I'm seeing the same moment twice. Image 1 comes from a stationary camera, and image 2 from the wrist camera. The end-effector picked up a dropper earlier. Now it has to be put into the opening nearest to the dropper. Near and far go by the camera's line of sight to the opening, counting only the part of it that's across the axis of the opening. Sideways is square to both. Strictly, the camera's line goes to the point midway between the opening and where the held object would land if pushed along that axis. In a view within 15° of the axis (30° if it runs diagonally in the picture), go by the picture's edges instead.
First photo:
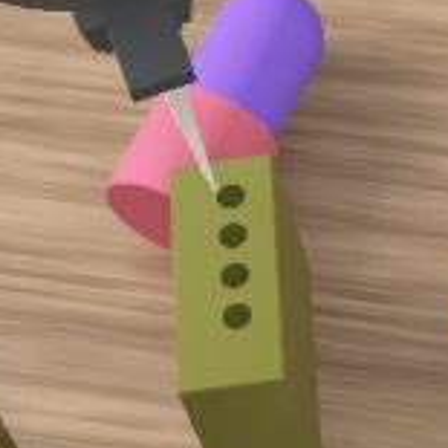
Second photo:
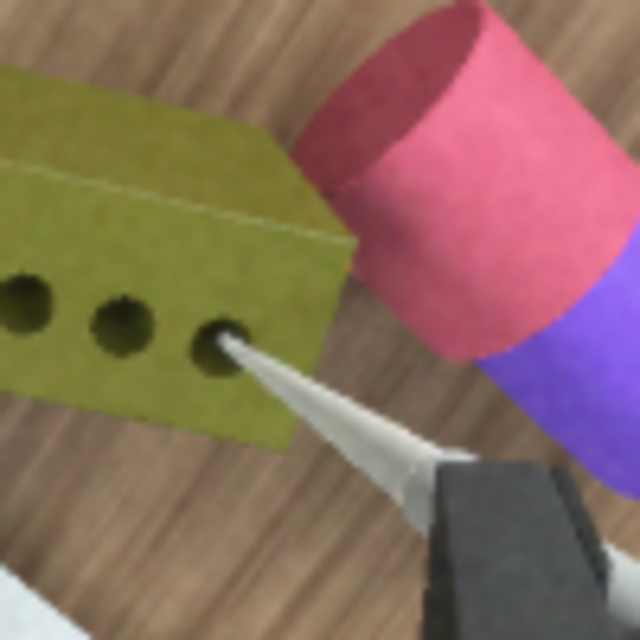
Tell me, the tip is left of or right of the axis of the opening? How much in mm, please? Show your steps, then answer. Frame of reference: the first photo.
Tip at (215, 189), opening at (230, 196)
Gap along the axis ≈ 5.9 mm
Pushed straight in, it lands at (220, 202)
Its miss has a component of 12.4 px left
Scale that way ≈ 4.3 px/mm
Offset = 12.4 / 4.3 = 2.9 mm
Answer: left, 2.9 mm
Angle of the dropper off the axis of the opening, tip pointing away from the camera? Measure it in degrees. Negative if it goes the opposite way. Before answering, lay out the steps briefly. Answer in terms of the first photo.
If it were straight, the dropper would be seen about 33° from end-on
It's seen about 48° from end-on
Its back end leans 48 - 33 = 15° away from the camera, so its tip points towards the camera
Answer: -15
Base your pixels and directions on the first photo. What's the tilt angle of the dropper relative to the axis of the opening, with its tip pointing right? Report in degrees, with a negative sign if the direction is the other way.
2
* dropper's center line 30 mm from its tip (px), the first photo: (176, 98)
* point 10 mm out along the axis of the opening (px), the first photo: (222, 174)
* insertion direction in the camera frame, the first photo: [0.04, 0.51, 0.86]
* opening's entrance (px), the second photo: (221, 348)
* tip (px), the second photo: (225, 341)
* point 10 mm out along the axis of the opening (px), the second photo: (236, 382)
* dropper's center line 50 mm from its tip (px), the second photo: (502, 533)
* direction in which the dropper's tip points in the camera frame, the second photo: [-0.30, -0.35, 0.89]
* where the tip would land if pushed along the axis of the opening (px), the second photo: (216, 322)
